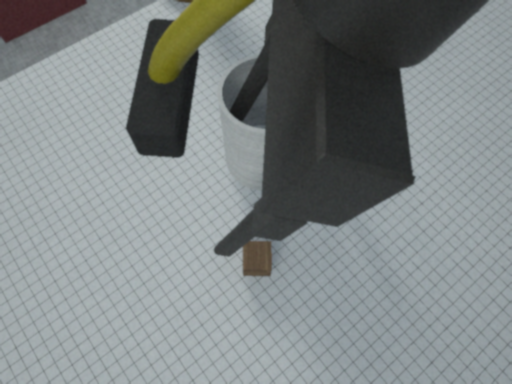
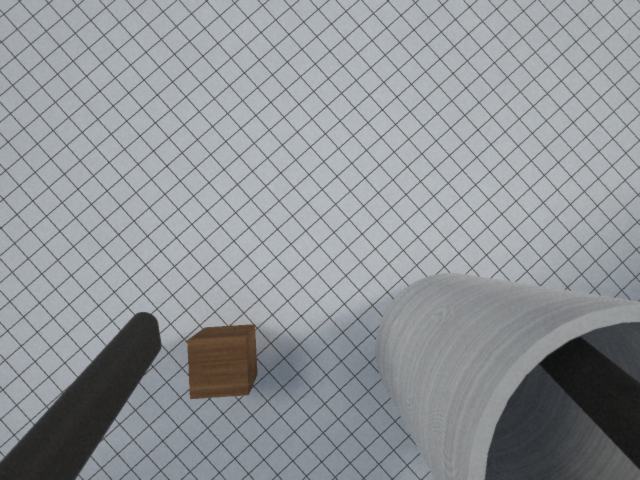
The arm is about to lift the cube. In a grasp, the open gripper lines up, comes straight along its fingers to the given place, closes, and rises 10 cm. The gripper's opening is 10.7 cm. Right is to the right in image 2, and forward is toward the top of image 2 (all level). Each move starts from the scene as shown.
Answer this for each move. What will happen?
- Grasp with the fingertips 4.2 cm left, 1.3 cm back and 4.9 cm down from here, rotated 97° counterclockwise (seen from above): It's held firmly, and lifts cleanly.
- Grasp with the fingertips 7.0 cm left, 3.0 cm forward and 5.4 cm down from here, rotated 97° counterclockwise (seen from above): A finger hits the cube on the way in.
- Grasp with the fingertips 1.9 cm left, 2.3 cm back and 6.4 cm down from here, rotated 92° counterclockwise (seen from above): A finger hits the table on the way in.
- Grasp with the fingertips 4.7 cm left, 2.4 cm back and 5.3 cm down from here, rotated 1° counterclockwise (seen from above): It's held firmly, and lifts cleanly.
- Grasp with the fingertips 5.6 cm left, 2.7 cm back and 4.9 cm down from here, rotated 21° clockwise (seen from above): It's held firmly, and lifts cleanly.
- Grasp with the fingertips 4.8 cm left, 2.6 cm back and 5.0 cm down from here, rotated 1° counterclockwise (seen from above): It's held firmly, and lifts cleanly.
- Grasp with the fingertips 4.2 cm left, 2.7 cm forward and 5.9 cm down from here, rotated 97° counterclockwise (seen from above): A finger hits the cube on the way in.
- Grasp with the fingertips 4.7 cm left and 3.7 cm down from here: The fingers miss it, and close on air.
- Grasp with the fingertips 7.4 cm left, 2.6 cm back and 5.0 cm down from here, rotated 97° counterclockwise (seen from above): The fingers miss it, and close on air.
